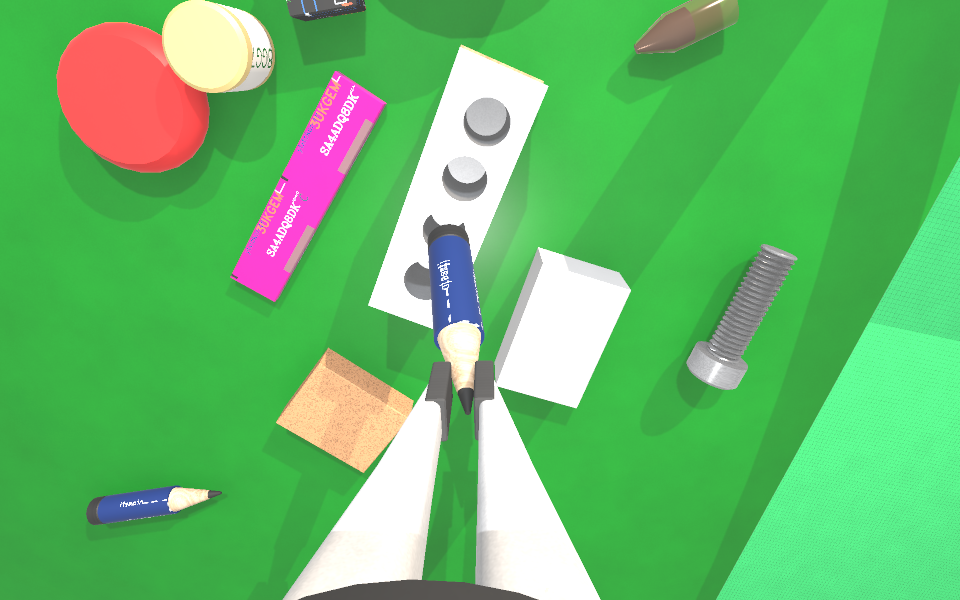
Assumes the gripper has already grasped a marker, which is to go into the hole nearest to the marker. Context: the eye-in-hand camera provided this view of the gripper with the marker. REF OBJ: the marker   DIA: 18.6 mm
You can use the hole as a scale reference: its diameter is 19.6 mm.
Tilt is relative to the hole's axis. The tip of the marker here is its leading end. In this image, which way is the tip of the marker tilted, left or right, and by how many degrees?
Left, 11 degrees
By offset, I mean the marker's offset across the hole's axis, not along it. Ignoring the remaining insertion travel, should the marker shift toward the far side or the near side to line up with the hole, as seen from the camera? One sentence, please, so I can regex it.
It should shift toward the near side.
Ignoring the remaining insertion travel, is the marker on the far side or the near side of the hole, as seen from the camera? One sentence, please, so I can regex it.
It is on the far side.
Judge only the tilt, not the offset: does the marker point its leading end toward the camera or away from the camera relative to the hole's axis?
toward
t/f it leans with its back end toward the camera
false
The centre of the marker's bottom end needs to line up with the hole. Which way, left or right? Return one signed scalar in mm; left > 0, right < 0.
2.6
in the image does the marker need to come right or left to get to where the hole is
left
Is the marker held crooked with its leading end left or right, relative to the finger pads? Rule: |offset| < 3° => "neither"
left
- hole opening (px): [444, 231]
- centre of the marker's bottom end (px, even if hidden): [448, 240]
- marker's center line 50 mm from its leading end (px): [457, 319]
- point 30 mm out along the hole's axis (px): [439, 252]
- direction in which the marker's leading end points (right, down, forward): [-0.11, -0.67, 0.73]
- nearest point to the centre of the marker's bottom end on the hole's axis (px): [443, 233]
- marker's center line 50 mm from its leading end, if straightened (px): [439, 280]
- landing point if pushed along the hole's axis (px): [448, 238]
